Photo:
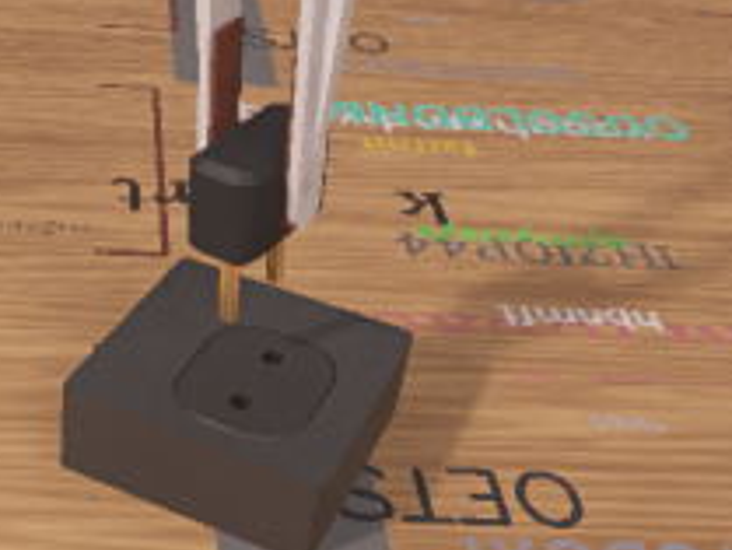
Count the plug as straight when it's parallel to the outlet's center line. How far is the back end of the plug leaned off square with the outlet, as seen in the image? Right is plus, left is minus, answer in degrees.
-4°
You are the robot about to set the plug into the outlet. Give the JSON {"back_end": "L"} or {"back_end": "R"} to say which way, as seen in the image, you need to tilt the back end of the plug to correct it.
{"back_end": "R"}
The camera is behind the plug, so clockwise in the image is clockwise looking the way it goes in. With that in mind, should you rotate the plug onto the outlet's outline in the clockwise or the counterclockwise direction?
Rotate it in the counterclockwise direction.
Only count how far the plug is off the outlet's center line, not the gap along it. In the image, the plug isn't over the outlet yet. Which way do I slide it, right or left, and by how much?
Right, 3.9 mm
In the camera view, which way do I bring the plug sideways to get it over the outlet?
To the right
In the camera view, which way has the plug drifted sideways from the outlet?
To the left
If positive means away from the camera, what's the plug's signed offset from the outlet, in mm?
+9.9 mm
